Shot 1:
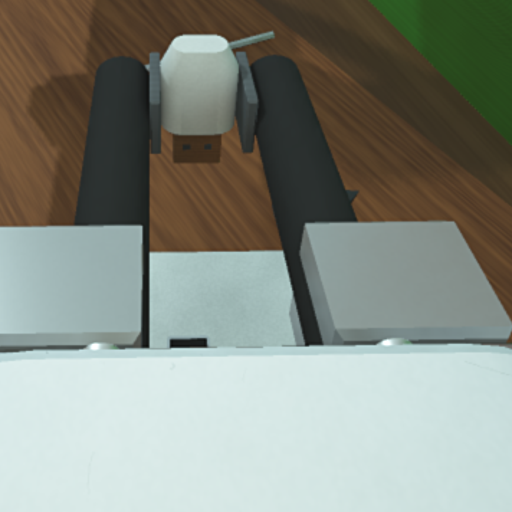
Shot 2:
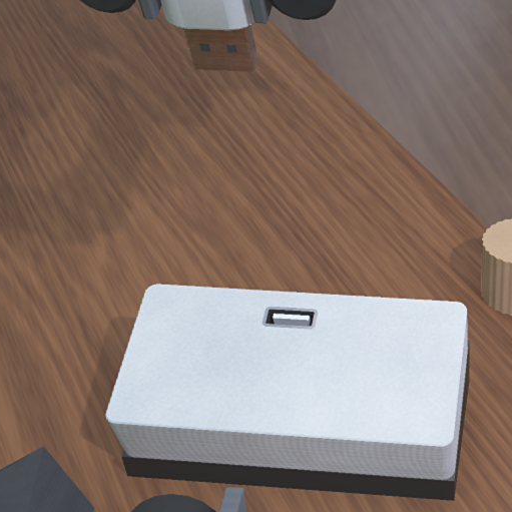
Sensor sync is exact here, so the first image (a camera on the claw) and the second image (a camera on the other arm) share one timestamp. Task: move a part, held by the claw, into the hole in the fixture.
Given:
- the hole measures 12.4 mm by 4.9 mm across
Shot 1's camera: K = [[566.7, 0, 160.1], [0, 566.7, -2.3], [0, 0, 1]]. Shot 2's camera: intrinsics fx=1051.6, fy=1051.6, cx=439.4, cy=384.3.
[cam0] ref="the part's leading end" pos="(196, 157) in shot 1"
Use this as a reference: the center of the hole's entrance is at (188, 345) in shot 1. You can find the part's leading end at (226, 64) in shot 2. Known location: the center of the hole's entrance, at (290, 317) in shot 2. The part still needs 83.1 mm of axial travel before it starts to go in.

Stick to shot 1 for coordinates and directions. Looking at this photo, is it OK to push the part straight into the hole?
Yes. It's lined up and straight, so guide it straight in.
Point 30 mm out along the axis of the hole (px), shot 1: (190, 287)
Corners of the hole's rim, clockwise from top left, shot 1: (169, 338), (206, 338), (208, 353), (170, 353)
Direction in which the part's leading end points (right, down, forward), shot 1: [0.00, 0.88, 0.48]
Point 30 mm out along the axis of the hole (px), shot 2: (271, 242)
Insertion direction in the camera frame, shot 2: [0.03, 0.55, 0.83]
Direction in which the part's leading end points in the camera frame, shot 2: [0.03, 0.55, 0.83]
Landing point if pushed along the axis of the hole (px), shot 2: (290, 317)
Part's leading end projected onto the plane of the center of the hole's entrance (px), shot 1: (188, 345)
